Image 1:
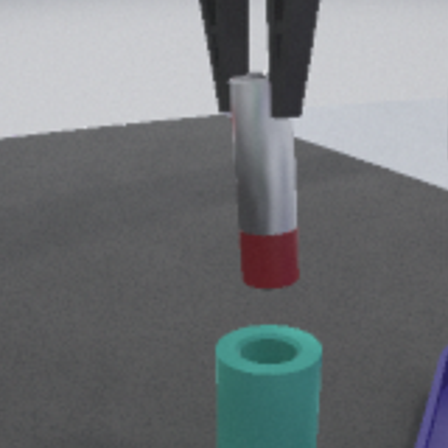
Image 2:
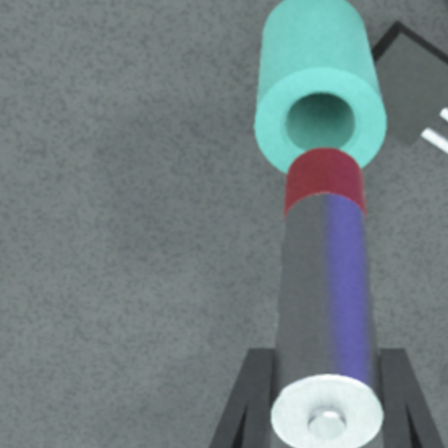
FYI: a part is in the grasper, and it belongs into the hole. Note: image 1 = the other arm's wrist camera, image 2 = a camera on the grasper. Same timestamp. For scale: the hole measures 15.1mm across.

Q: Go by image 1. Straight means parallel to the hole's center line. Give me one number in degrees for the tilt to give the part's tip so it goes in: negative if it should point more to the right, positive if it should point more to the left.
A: +3°

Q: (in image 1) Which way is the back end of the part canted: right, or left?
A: It's canted left.

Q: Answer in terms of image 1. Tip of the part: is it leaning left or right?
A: Right.
